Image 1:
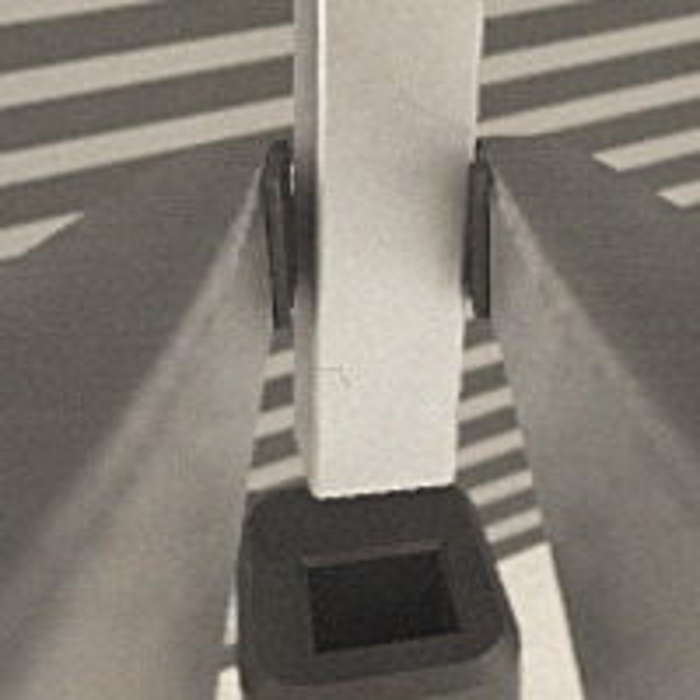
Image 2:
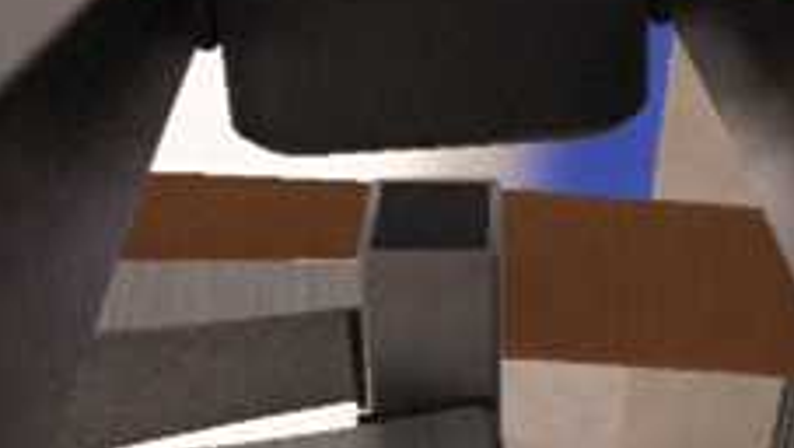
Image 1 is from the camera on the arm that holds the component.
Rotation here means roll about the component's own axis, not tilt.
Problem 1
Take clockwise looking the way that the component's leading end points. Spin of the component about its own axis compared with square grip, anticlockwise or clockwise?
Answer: Anticlockwise
